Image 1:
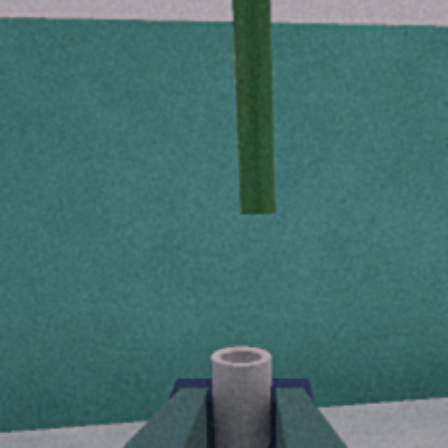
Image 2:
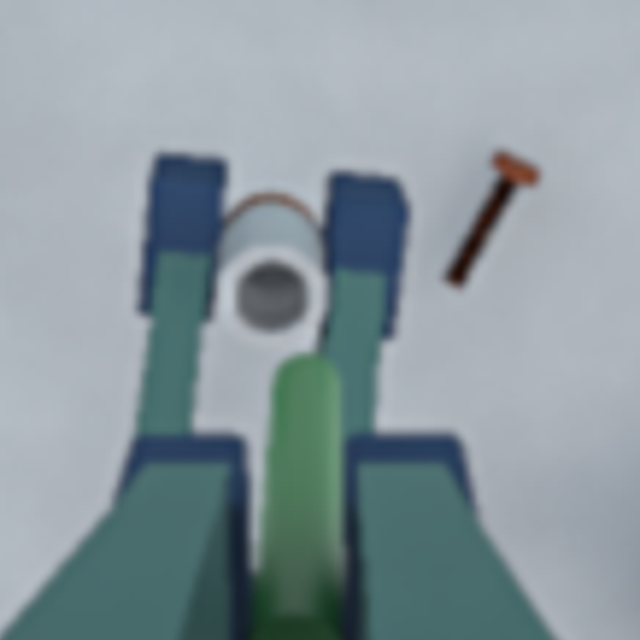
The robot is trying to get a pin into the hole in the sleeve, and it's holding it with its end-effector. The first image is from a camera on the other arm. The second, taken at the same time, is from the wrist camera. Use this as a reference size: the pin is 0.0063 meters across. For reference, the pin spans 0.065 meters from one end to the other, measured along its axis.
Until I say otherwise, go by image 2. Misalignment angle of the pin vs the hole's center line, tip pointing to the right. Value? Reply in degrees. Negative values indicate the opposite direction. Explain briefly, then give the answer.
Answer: Tip at [305, 385]
50 mm back along its center line: [298, 576]
If it were straight, that would be at [317, 609]
The difference has a component of 18.9 px to the left
At about 14.18 px/mm, that's 18.9 / 14.18 = 1.3 mm
Its rear end leans asin(1.3 / 50) = 1° that way, so its tip points to the right
Answer: +1
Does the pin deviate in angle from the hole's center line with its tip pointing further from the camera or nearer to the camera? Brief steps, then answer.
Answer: If it were straight, the pin would be seen about 18° from end-on
It's seen about 16° from end-on
Its rear end leans 18 - 16 = 2° nearer to the camera, so its tip points further from the camera
Answer: Further
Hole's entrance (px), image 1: [241, 355]
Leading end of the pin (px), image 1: [258, 213]
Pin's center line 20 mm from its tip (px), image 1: [254, 87]
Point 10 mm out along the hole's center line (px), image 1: [241, 304]
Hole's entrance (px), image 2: [271, 298]
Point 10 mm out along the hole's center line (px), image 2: [271, 326]
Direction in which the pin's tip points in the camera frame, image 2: [0.02, -0.32, 0.95]
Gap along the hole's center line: 26.5 mm
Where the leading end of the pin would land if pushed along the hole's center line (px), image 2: [301, 304]
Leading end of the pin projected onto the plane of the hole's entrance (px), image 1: [257, 356]
